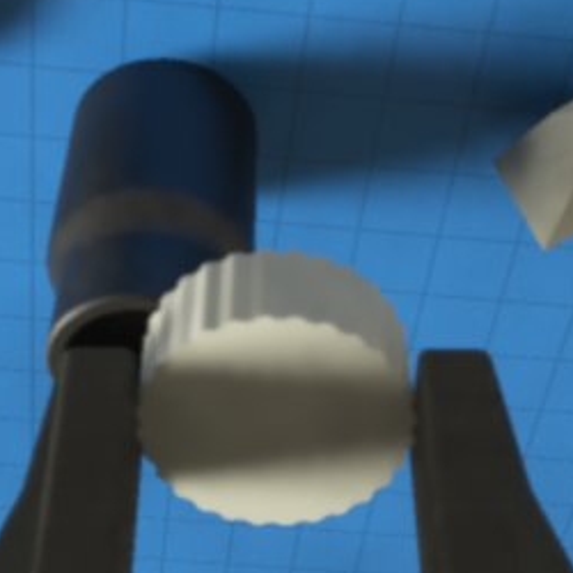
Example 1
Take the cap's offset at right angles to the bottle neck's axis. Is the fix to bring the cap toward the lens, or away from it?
Away from the lens, 13.3 mm.
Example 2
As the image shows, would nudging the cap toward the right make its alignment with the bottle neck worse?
Yes
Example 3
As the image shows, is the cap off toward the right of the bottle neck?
Yes
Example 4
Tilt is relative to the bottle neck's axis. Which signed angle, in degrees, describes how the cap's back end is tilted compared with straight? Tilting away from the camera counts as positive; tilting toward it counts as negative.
-5.9°
